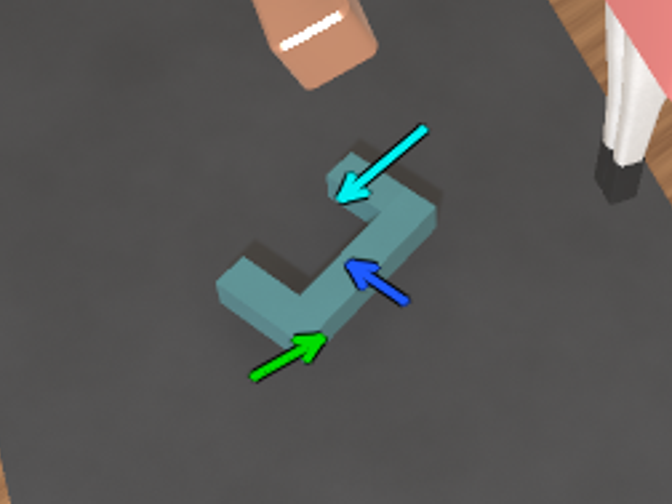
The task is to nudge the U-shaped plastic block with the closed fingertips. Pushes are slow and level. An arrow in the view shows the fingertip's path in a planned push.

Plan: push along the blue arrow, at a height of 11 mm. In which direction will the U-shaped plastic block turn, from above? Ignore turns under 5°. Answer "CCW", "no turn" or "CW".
no turn
